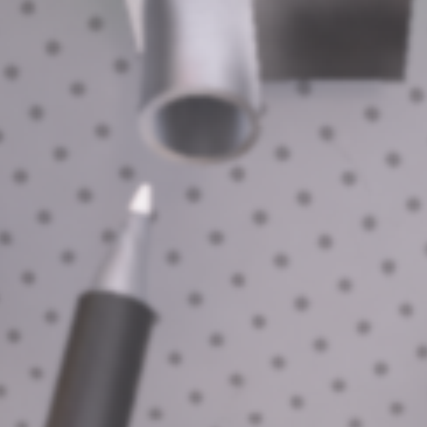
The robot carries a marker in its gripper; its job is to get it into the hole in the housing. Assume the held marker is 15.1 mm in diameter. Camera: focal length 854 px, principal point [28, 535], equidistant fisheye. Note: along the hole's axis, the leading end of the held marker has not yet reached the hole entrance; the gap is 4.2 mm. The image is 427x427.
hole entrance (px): [200, 127]
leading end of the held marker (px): [145, 187]
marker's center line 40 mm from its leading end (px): [101, 368]
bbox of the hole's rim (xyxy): [151, 94, 249, 158]
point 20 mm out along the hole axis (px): [202, 210]
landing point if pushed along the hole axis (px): [146, 171]
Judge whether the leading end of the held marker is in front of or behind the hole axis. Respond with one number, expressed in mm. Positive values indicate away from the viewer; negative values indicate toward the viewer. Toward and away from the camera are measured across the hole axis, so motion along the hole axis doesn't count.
+13.9
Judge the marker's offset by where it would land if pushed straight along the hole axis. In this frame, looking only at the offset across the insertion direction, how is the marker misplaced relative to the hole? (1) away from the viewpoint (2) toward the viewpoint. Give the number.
1
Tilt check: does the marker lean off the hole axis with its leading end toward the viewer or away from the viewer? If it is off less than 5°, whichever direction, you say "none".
toward
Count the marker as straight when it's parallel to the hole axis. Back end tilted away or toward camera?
away
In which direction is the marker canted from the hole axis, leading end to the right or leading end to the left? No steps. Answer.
right
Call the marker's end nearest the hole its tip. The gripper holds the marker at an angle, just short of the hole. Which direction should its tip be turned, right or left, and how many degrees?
Left, 10.2 degrees
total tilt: 11.9°
